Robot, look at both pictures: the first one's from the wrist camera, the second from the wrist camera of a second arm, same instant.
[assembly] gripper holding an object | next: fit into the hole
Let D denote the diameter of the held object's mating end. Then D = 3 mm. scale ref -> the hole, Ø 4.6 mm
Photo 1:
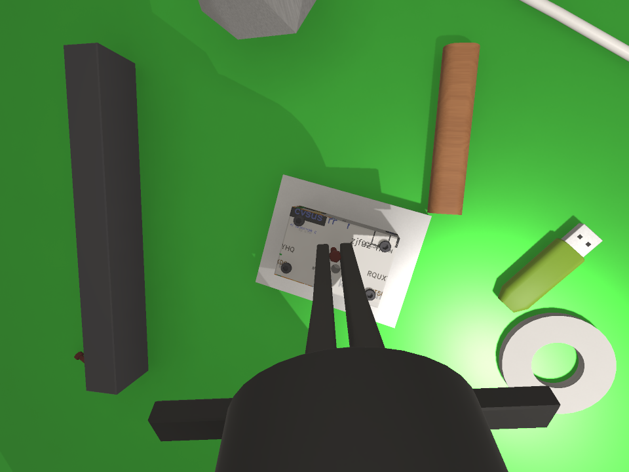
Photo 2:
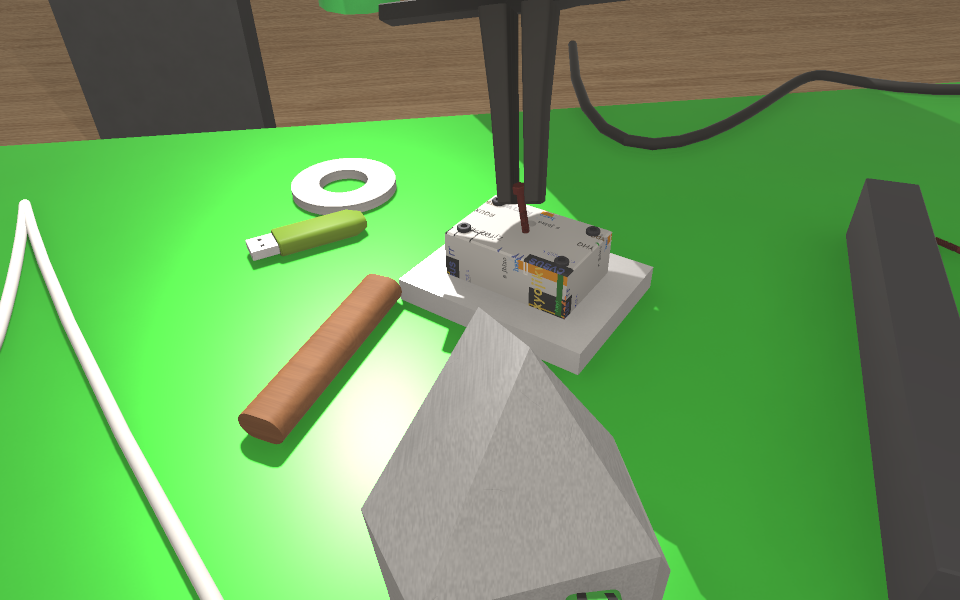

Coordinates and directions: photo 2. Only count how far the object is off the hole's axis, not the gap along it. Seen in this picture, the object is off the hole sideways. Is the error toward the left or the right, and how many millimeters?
Toward the left, 1.6 mm
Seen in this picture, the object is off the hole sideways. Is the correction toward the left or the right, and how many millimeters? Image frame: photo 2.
Toward the right, 1.6 mm
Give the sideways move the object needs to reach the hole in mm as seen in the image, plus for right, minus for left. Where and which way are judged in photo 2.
+1.6 mm
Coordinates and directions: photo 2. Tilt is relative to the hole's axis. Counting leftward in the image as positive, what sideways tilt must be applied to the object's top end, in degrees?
-9°
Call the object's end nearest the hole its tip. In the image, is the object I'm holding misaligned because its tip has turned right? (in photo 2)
Yes
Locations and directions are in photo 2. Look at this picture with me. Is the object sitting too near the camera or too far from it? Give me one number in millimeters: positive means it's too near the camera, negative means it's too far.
+9.4 mm
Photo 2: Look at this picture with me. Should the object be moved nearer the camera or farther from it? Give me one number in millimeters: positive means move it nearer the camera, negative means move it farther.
-9.4 mm
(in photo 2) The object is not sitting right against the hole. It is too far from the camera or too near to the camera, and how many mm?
Too near to the camera, by 9.4 mm.
